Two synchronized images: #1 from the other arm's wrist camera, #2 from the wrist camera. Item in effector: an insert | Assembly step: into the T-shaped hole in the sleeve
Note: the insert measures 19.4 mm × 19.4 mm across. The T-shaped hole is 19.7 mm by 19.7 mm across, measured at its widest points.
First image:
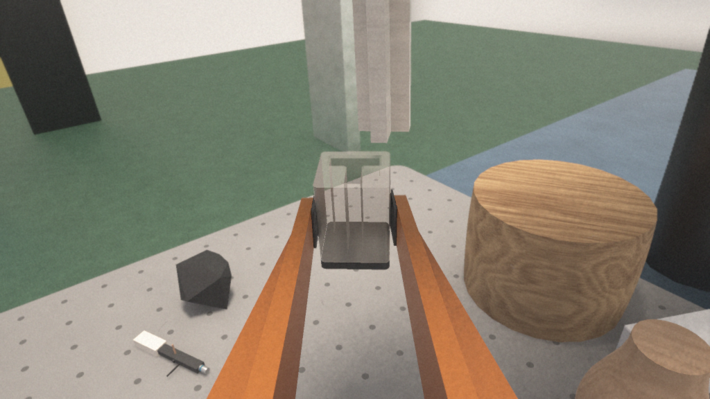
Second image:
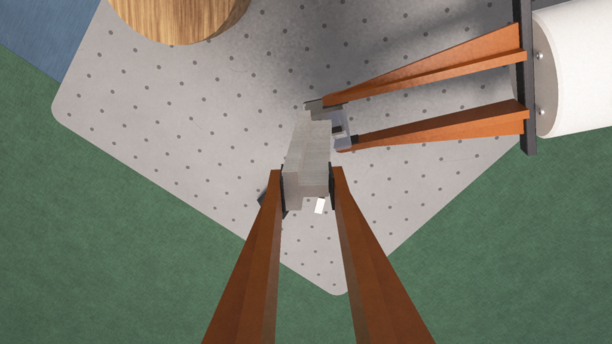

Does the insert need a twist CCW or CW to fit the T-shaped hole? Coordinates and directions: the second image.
It needs an 8° twist CCW.
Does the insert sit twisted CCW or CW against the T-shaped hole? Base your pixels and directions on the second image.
It sits twisted 8° CW.
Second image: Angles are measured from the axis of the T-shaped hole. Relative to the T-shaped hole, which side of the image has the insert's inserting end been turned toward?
Right
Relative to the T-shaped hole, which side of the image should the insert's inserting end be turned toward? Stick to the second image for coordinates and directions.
Left
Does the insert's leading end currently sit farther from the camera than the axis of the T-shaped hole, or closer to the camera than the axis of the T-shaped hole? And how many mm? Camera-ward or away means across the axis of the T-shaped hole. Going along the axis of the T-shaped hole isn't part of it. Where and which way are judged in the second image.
closer, 10.9 mm
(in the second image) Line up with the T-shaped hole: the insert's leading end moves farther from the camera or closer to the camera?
farther
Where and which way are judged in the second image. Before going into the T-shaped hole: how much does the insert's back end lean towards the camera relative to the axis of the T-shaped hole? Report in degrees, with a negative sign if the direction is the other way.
-1
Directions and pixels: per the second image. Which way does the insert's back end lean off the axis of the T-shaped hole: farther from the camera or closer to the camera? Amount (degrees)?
farther, 1°
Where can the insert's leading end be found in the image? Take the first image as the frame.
[382, 133]
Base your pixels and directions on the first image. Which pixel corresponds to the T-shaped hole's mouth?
[353, 168]
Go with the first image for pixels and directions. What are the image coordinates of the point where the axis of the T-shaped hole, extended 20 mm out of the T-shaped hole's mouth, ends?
[351, 119]
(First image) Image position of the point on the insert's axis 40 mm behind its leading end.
[379, 20]
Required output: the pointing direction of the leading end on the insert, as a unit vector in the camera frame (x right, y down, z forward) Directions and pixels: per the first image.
[0.05, 0.89, 0.46]
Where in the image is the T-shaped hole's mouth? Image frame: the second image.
[328, 133]
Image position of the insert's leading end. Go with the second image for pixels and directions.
[316, 124]
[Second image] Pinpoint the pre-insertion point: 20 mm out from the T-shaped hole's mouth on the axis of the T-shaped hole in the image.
[330, 143]
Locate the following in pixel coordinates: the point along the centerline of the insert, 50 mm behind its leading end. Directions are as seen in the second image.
[310, 159]
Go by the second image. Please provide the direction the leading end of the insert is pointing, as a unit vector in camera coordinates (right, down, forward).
[0.08, -0.46, 0.89]
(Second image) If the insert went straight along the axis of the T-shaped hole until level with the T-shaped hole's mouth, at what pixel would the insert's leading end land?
[315, 119]
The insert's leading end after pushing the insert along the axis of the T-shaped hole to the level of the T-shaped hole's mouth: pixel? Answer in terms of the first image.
[382, 159]
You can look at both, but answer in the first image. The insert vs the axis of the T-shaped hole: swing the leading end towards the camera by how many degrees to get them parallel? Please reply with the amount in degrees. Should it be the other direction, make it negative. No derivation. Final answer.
-6
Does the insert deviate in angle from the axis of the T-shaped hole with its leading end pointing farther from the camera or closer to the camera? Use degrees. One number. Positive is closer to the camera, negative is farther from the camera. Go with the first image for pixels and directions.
+6
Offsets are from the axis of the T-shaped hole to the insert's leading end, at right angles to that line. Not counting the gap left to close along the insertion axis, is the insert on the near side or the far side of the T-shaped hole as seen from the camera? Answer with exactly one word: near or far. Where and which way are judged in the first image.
far
